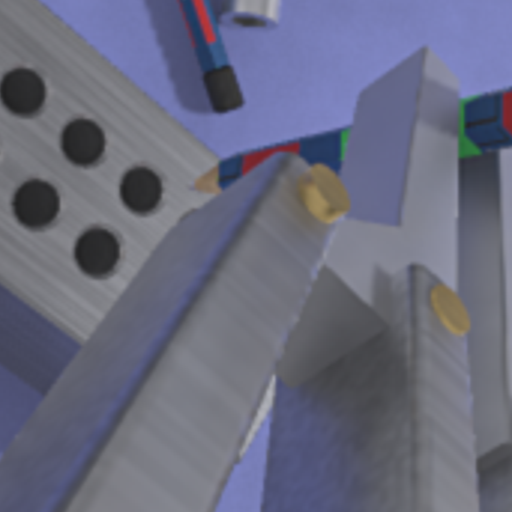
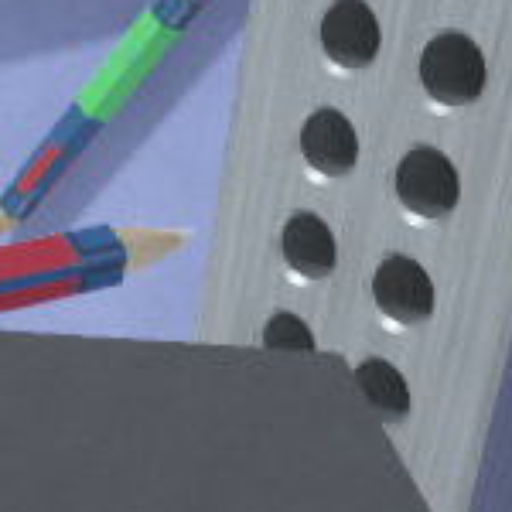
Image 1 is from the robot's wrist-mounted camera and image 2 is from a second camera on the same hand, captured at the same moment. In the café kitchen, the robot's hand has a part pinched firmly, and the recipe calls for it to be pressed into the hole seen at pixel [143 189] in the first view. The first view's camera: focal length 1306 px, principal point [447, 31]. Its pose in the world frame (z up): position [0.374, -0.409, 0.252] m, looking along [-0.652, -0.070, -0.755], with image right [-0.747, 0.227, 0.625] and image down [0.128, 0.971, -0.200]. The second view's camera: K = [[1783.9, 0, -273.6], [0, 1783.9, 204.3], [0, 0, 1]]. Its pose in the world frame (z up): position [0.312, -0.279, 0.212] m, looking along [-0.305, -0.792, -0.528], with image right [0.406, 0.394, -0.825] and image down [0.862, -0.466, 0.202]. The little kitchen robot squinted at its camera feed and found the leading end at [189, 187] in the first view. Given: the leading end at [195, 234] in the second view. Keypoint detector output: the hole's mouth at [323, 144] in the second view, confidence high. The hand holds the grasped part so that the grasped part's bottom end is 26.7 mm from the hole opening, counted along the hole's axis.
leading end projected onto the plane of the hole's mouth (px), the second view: [359, 184]
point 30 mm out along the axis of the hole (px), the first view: [232, 167]
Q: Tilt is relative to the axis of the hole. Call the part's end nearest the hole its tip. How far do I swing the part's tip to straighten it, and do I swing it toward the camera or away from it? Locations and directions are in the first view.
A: 3°, away from the camera
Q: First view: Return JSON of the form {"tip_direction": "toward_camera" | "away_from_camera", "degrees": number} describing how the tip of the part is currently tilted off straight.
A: {"tip_direction": "toward_camera", "degrees": 3}
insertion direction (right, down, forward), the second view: [0.82, -0.20, 0.53]
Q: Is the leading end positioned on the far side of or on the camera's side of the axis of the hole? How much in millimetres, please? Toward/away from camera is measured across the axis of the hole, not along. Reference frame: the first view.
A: 6 mm to the camera's side
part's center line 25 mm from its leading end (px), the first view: [284, 166]
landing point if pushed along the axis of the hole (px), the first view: [112, 204]
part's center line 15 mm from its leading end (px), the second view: [89, 259]
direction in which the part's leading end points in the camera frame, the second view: [0.84, -0.15, 0.52]
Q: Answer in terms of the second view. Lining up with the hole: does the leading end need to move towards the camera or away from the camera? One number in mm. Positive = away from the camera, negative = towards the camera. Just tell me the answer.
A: 3
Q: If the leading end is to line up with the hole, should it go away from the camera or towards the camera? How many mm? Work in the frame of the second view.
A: 3 mm away
